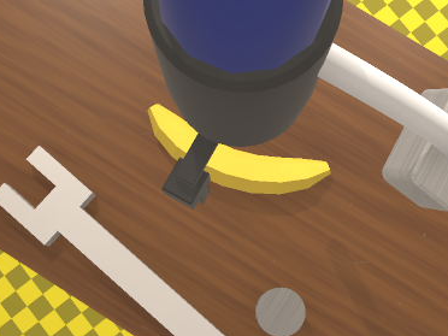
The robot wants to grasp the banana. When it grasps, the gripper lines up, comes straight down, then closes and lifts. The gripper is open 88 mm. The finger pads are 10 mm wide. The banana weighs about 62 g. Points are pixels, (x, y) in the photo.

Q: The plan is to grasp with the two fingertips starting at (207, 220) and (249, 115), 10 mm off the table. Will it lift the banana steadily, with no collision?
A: Yes.
